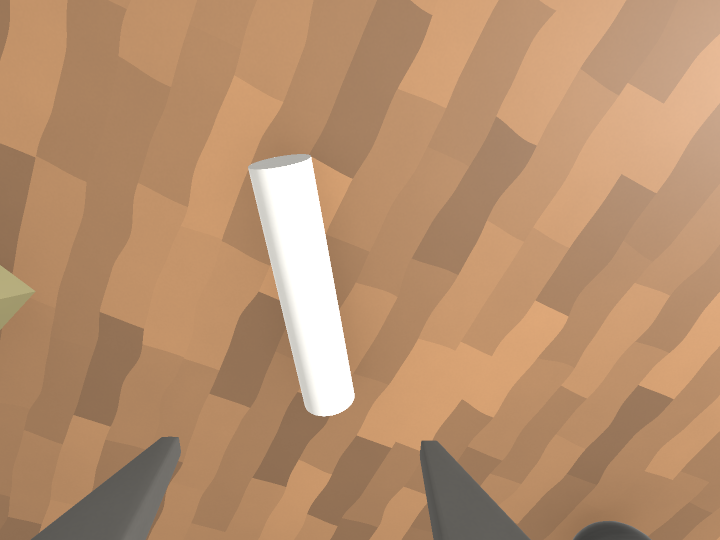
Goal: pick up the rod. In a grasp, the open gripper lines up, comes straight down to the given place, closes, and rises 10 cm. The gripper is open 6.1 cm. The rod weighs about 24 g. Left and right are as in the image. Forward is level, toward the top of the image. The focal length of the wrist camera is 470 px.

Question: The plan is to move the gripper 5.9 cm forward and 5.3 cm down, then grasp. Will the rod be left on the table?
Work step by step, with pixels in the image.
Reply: Open fingertips: [209, 169] and [408, 175]
Their height above the table: 1.0 cm
Way in: clear.
The fingers overlap it by 0.9 cm from their tips.
Width at the pads: 1.9 cm
Once gripped, the pads press on it about 5° from head-on.
Weight: about 24 g
Center of mass: [307, 293], 4.3 cm horizontally from the middle of where it's gripped
The pads can hold that.
Answer: No.

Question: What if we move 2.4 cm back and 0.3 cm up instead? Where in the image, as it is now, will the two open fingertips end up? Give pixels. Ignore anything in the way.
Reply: [190, 520] and [417, 522]

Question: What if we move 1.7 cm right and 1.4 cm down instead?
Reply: [256, 407] and [472, 410]

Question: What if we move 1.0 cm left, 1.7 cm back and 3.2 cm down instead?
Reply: [188, 412] and [373, 415]

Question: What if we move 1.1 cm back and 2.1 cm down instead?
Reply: [209, 421] and [409, 424]

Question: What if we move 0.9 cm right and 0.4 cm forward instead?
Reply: [215, 430] and [458, 434]
